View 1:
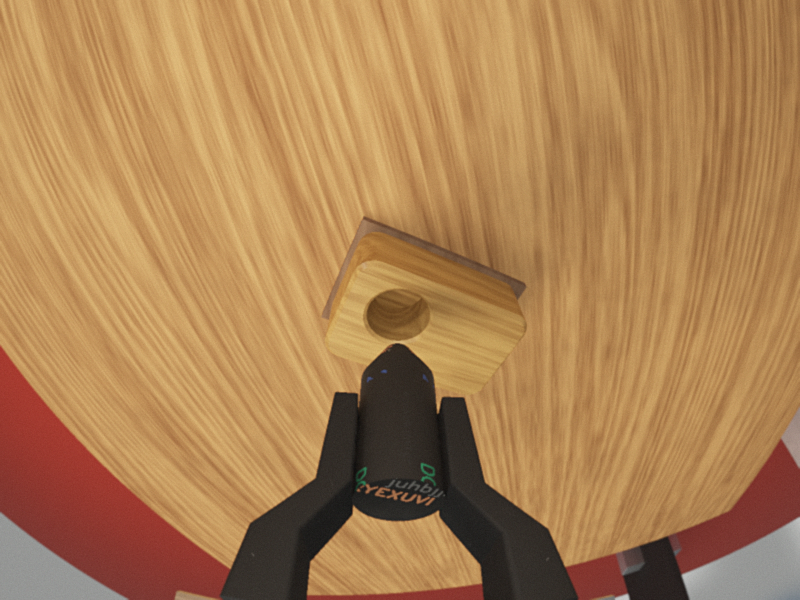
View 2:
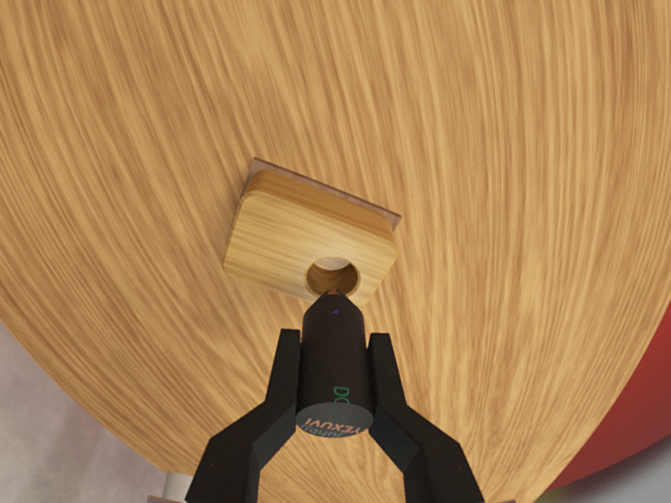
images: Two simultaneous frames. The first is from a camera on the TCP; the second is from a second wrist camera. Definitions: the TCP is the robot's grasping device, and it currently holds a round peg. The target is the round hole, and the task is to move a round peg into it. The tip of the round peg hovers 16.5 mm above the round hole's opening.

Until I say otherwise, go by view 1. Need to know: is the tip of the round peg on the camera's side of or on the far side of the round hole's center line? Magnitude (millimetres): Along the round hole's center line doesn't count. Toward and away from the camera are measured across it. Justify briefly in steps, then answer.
View 1: tip at (397, 353), round hole at (398, 318)
View 2: tip at (333, 297), round hole at (332, 279)
Let g be the gap along the axis, d the offset away from view 1's camera, and s the offset to the right in view 1
s ≈ -0.5 mm
In view 1 it looks 12.7 mm out along the axis: 0.6 g + 0.8 d = 12.7
In view 2 it looks 7.6 mm out along the axis: 0.63 g - 0.78 d + 0.01 s = 7.6
Solving: g = 16.5 mm, d = 3.5 mm
So: far side, 3.5 mm
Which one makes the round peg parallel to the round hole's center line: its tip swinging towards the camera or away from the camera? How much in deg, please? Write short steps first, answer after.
If it were straight, the round peg would be seen about 41° from end-on
It's seen about 41° from end-on
Its tail end leans 41 - 41 = 0°
So: 0°
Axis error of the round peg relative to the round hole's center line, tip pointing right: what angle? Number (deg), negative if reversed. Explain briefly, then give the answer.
Tip at (397, 353)
50 mm back along its center line: (398, 471)
If it were straight, that would be at (398, 471)
The difference has a component of 0.0 px left
At about 3.61 px/mm, that's 0.0 / 3.61 = 0.0 mm
Its tail end leans asin(0.0 / 50) = 0° that way
So: 0
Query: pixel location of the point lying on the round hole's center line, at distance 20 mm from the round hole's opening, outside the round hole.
(398, 352)
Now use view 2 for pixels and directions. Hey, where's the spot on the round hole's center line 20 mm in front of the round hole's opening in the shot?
(332, 308)
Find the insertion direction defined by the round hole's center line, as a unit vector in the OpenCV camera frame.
[-0.01, -0.57, 0.82]
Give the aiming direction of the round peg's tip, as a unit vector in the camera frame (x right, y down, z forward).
[-0.01, -0.57, 0.82]
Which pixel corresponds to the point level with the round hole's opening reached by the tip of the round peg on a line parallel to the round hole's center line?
(333, 274)
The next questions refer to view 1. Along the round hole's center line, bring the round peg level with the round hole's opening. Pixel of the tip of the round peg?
(397, 325)
